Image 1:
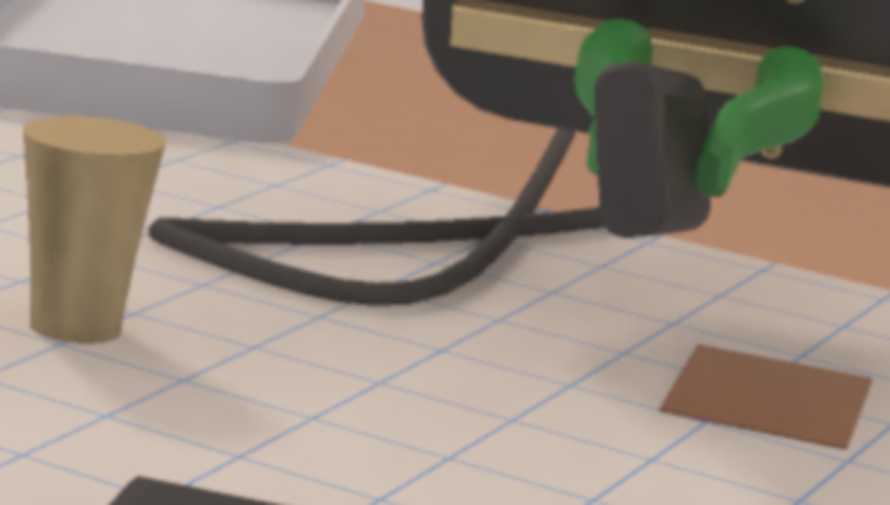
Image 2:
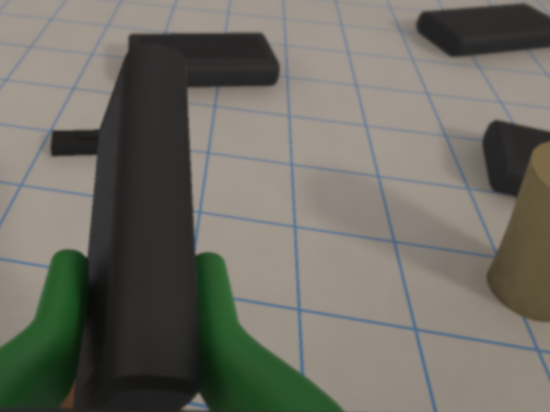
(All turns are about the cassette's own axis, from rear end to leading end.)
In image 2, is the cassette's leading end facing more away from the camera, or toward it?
Away

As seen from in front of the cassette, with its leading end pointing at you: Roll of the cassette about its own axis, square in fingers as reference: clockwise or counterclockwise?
Counterclockwise

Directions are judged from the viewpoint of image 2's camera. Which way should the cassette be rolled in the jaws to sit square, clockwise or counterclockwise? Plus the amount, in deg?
15 deg counterclockwise
